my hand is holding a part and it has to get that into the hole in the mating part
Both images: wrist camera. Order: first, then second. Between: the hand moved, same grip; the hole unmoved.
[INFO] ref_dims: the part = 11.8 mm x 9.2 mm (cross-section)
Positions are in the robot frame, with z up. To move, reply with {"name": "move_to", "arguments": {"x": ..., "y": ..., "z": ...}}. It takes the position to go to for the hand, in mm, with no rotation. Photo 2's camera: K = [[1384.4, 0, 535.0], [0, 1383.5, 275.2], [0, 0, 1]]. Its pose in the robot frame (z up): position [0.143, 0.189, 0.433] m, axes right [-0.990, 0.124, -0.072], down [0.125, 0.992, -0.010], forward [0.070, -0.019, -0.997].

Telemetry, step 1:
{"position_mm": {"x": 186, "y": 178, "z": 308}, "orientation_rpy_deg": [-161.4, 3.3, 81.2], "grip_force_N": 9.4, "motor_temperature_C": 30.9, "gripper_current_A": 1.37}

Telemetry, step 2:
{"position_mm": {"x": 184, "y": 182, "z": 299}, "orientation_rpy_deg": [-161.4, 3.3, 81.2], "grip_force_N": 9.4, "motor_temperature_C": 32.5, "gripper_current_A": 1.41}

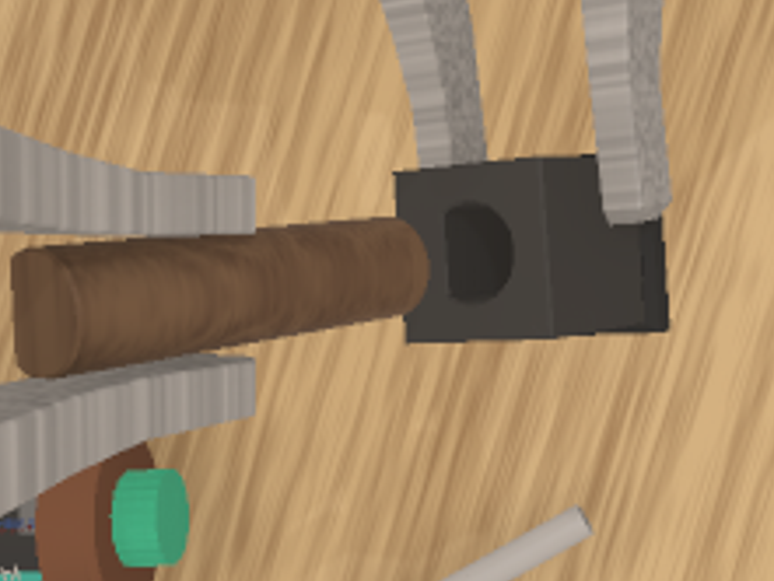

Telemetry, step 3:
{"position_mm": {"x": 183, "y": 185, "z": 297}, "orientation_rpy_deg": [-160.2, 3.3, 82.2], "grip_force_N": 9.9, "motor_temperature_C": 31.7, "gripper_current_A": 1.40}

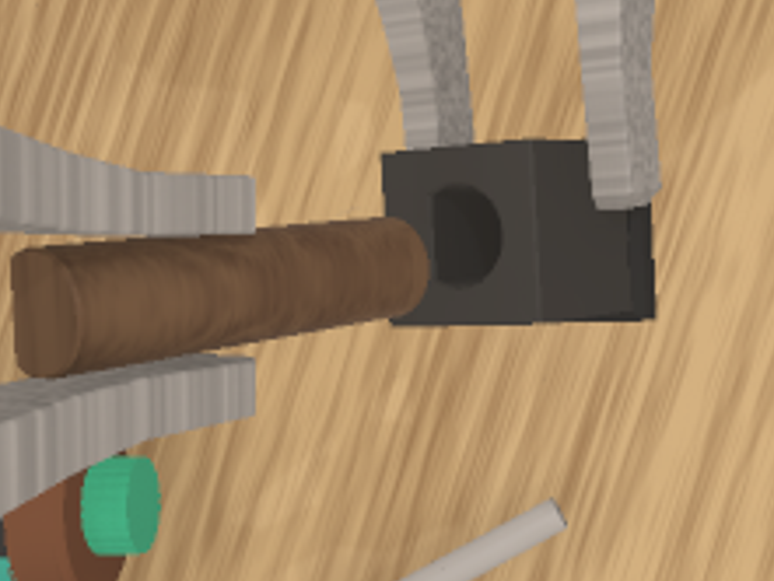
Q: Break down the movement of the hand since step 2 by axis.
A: {"x": -1, "y": 3, "z": -2}
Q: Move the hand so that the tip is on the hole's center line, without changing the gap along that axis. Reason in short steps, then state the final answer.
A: Now at {"x": 183, "y": 185, "z": 297}
Move by {"x": -4, "y": -3, "z": 2}
x: 183 - 4 = 179
y: 185 - 3 = 182
z: 297 + 2 = 299
So: {"name": "move_to", "arguments": {"x": 179, "y": 182, "z": 299}}
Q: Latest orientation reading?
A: [-160.2, 3.3, 82.2]
